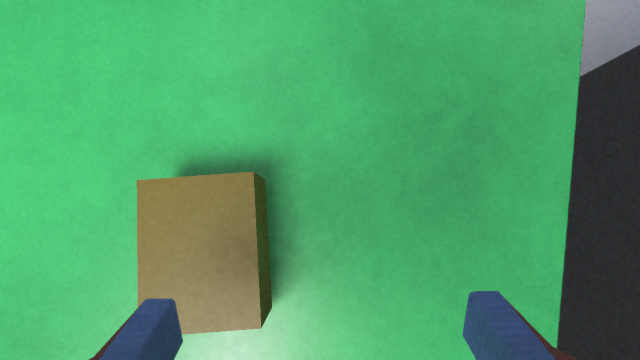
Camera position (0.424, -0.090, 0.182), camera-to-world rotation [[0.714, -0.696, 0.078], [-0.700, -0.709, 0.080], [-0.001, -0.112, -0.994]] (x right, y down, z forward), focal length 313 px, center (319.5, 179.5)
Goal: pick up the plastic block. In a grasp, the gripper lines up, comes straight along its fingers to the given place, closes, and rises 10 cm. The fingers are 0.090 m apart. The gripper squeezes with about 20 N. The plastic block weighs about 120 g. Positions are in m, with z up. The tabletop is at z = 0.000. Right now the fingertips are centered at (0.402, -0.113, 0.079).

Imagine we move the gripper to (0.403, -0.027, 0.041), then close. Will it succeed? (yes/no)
no

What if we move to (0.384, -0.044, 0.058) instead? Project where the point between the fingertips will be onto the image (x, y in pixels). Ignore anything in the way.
(167, 203)

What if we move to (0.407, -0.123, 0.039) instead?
(345, 295)

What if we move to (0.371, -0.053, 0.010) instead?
(203, 233)

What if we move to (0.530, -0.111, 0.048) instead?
(522, 81)

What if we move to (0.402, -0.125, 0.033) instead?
(339, 304)

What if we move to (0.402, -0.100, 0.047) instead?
(300, 269)

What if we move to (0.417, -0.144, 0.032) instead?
(392, 309)

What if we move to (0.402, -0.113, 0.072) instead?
(322, 311)
